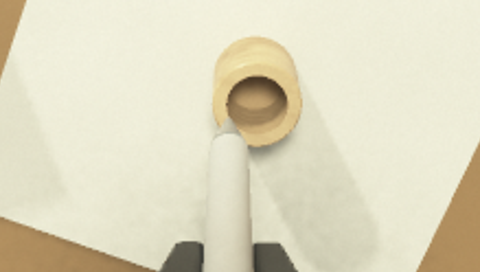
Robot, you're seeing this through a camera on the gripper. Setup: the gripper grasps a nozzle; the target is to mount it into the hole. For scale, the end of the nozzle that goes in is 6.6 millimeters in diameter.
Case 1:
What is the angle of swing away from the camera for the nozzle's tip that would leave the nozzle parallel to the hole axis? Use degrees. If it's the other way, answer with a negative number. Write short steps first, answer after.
Tip at (228, 120)
50 mm back along its center line: (228, 236)
If it were straight, that would be at (228, 236)
The difference has a component of 0.0 px closer to the camera
At about 6.47 px/mm, that's 0.0 / 6.47 = 0.0 mm
Its back end leans asin(0.0 / 50) = 0° that way
So: 0

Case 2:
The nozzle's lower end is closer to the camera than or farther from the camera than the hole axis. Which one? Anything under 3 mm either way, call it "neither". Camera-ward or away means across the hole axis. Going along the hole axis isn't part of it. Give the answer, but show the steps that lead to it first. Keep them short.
Tip at (228, 120), hole at (257, 105)
Gap along the axis ≈ 6.7 mm
Pushed straight in, it lands at (228, 109)
Its miss has a component of 3.1 px farther from the camera
Scale that way ≈ 5.05 px/mm
Offset = 3.1 / 5.05 = 0.6 mm
So: neither

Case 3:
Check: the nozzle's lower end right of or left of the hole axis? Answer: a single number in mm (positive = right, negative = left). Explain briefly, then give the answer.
Tip at (228, 120), hole at (257, 105)
Gap along the axis ≈ 6.7 mm
Pushed straight in, it lands at (228, 109)
Its miss has a component of 28.5 px left
Scale that way ≈ 5.32 px/mm
Offset = 28.5 / 5.32 = 5.4 mm
So: -5.4

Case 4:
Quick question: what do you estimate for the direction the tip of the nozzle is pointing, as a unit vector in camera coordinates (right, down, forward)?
[0.02, -0.32, 0.95]

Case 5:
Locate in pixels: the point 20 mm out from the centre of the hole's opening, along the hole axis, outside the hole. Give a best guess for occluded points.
(259, 141)
